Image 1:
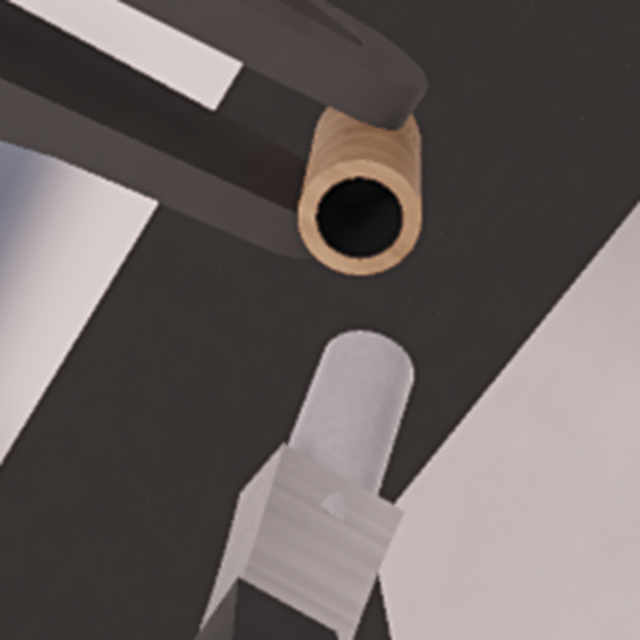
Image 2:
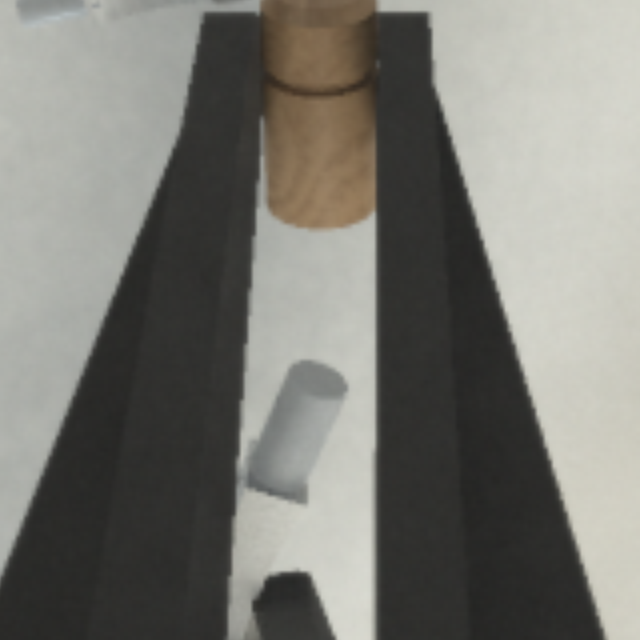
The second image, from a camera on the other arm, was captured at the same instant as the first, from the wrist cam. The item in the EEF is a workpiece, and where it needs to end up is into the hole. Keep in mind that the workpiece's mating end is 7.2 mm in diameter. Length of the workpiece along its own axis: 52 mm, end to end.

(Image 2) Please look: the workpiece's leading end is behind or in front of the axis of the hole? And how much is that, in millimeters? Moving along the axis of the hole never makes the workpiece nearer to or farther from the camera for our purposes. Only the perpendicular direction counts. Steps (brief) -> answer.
Image 2: tip at [319, 379], hole at [322, 200]
Image 1: tip at [369, 363], hole at [359, 218]
Let g be the gap along the axis, d the offset away from image 2's camera, and s the offset to the right in image 2
s ≈ -0.8 mm
In image 2 it looks 20.2 mm out along the axis: 0.85 g - 0.52 d = 20.2
In image 1 it looks 1.9 mm across the axis (right is positive): 0.88 d + 0.47 s = 1.9
Solving: g = 25.3 mm, d = 2.6 mm
Answer: 2.6 mm behind
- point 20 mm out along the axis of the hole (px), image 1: [350, 310]
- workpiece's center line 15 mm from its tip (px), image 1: [317, 512]
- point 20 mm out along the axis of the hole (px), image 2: [325, 355]
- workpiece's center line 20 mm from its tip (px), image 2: [261, 508]
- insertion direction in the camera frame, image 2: [0.00, -0.93, -0.36]
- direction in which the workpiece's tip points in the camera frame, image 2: [0.36, -0.88, -0.30]
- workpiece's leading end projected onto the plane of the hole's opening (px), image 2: [314, 187]
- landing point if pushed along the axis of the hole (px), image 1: [377, 238]
